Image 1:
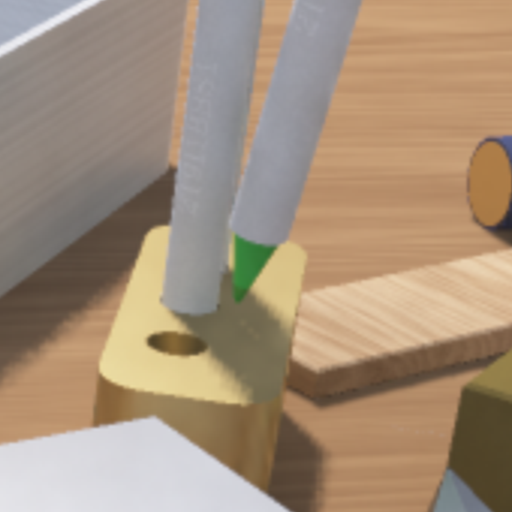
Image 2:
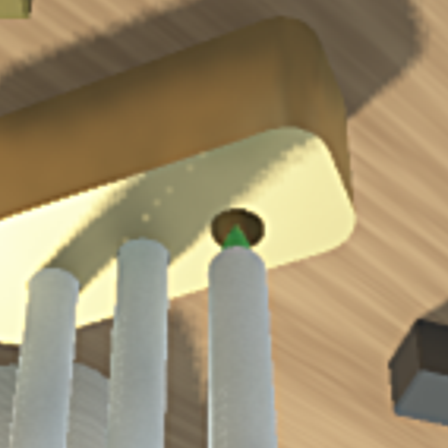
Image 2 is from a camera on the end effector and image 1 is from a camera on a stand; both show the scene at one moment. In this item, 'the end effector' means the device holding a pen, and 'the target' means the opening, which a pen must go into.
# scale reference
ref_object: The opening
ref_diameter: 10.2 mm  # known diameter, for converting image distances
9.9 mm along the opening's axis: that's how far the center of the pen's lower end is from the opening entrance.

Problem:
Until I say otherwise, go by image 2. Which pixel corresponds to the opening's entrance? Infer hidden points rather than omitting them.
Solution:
(237, 229)
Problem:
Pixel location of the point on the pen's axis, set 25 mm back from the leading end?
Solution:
(238, 317)
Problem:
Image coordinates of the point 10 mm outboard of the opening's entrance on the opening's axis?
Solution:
(238, 268)
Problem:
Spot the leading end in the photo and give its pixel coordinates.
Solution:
(235, 227)
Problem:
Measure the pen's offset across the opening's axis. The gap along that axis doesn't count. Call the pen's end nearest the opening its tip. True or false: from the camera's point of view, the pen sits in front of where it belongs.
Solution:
True
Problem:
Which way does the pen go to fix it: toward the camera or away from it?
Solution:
Away from the camera, 9.5 mm.
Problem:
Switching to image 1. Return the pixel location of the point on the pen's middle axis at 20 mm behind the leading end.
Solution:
(271, 189)
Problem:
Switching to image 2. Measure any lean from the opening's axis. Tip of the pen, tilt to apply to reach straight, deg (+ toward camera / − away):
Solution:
9°
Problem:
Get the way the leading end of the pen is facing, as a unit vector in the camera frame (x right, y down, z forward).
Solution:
[-0.03, -0.73, 0.69]
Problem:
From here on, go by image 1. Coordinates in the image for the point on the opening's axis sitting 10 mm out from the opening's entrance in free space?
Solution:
(184, 286)
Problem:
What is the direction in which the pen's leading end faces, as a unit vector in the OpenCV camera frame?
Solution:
[-0.20, 0.80, 0.57]
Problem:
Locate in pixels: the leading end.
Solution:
(237, 301)
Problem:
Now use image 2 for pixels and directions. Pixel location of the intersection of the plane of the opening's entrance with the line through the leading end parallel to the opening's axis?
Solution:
(234, 188)
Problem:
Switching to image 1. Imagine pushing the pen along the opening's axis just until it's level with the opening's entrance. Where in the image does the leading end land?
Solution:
(229, 358)
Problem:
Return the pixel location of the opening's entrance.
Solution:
(176, 343)
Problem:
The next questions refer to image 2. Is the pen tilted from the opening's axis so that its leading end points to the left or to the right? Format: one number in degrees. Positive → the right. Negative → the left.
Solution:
-1
